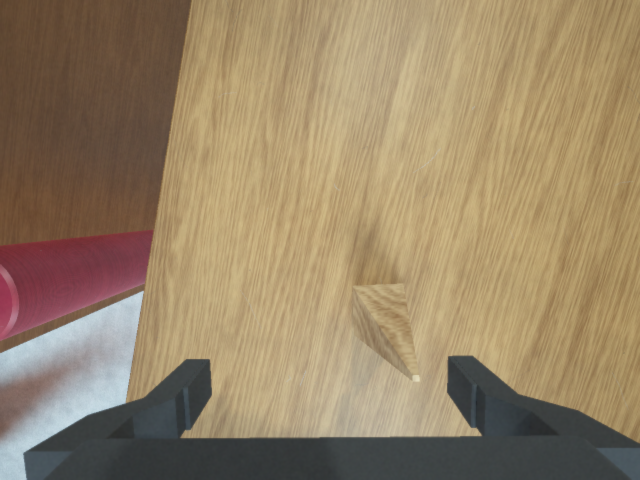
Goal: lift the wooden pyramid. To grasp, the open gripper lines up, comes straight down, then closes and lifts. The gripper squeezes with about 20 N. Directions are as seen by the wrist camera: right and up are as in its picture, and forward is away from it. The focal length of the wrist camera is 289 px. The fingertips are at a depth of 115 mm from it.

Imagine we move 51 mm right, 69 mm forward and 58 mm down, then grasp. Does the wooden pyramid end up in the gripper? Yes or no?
No

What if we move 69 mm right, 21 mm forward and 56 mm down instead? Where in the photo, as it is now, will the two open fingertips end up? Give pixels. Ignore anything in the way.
(372, 475) and (573, 474)

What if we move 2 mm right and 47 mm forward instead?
(246, 337) and (414, 335)
